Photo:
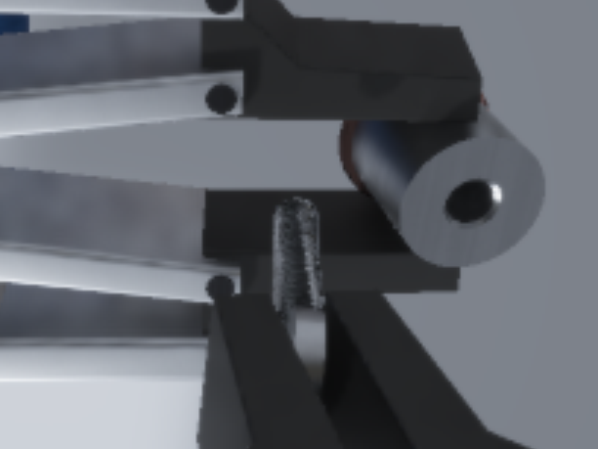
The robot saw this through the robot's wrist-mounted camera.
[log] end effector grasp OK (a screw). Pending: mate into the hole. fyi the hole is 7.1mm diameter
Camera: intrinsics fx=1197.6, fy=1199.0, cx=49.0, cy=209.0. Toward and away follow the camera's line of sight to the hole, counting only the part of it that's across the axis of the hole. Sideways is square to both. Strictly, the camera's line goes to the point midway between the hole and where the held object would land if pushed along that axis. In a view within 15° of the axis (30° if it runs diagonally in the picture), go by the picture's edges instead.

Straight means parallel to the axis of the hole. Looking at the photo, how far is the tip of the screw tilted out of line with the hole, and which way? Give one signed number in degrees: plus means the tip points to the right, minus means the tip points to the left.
15°
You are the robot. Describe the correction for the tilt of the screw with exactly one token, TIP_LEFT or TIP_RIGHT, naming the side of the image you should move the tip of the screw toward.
TIP_LEFT
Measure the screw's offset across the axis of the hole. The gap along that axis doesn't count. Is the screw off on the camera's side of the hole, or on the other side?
the camera's side
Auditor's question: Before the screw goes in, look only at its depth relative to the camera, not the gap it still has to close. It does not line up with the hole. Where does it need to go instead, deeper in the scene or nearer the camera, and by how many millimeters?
Deeper in the scene, 17.5 mm
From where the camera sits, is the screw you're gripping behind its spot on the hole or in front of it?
In front
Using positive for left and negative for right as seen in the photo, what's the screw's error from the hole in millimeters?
+20.7 mm
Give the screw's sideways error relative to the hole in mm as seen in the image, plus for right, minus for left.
-20.7 mm
